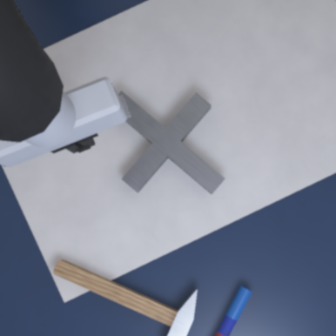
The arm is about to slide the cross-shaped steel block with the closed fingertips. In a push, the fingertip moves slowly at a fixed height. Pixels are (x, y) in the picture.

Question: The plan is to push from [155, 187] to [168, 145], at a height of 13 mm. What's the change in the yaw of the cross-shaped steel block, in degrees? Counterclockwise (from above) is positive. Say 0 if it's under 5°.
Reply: 0
